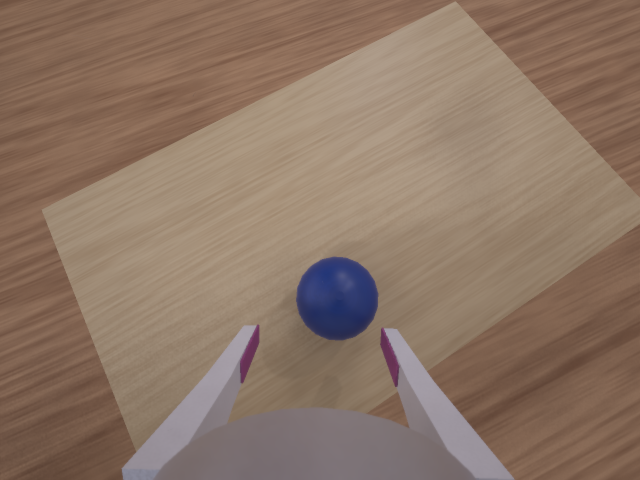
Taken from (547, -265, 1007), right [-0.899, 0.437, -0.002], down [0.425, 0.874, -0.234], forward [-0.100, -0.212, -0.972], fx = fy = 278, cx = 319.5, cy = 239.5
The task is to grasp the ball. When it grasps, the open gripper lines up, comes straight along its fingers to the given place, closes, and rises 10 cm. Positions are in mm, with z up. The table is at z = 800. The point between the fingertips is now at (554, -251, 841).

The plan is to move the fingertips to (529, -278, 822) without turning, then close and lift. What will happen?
It's held firmly, and lifts cleanly.
